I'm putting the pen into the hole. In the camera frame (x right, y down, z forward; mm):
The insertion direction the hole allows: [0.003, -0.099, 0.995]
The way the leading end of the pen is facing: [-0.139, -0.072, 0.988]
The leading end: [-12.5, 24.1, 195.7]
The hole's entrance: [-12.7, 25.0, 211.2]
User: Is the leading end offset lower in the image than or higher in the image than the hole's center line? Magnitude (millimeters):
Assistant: higher, 2.4 mm

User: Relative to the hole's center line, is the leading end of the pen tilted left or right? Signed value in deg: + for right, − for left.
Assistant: -8

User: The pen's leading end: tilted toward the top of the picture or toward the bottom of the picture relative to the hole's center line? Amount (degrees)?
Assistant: down, 1 deg
